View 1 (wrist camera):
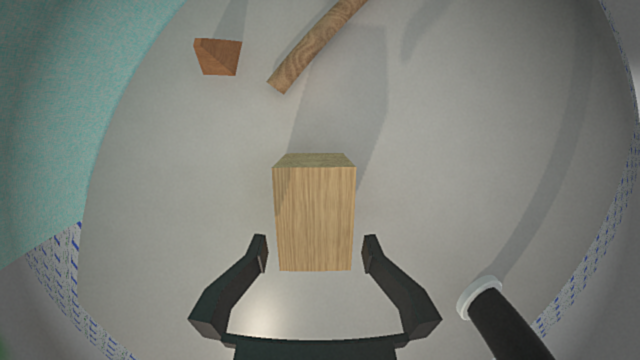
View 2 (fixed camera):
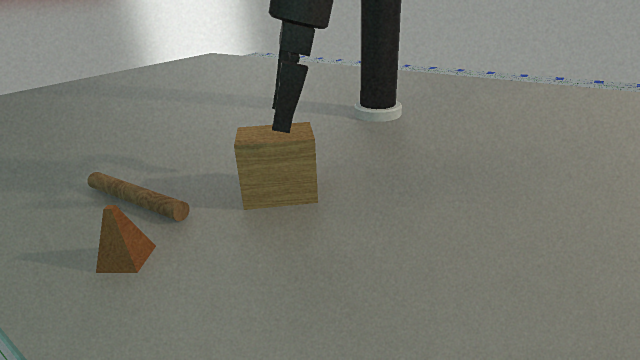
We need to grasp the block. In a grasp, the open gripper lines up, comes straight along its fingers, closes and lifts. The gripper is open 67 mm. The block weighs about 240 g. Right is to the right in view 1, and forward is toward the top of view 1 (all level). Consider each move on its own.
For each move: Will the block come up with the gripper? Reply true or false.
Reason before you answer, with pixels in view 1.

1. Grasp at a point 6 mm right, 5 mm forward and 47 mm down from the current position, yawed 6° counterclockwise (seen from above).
Open fingertips: (283, 215) and (359, 208)
Their height above the table: 49 mm
Way in: a finger hits the block at (277, 250).
Answer: false

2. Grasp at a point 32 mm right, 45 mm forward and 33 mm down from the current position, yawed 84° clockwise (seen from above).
Open fingertips: (352, 128) and (358, 211)
Their height above the table: 62 mm
Way in: a finger hits the block at (344, 230).
Answer: false

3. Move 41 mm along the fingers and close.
Open fingertips: (275, 209) and (354, 209)
Their height above the table: 56 mm
Way in: clear.
The fingers overlap it by 27 mm from their tips.
Width at the pads: 58 mm
Once gripped, the pads press on it head-on.
Weight: about 240 g
Center of mass: (314, 206)
The pads can hold that.
Answer: true

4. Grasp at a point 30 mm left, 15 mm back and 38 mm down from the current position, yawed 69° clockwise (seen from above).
Open fingertips: (264, 203) and (295, 266)
Their height above the table: 57 mm
Way in: clear.
The fingers overlap it by 23 mm from their tips.
They meet a corner or a slope.
That's too steep for friction to hold.
Answer: false

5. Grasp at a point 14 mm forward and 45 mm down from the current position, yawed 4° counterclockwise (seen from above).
Open fingertips: (276, 205) and (354, 201)
Their height above the table: 51 mm
Way in: clear.
The fingers overlap it by 32 mm from their tips.
Width at the pads: 59 mm
Once gripped, the pads press on it head-on.
Weight: about 240 g
Center of mass: (314, 206)
The pads can hold that.
Answer: true
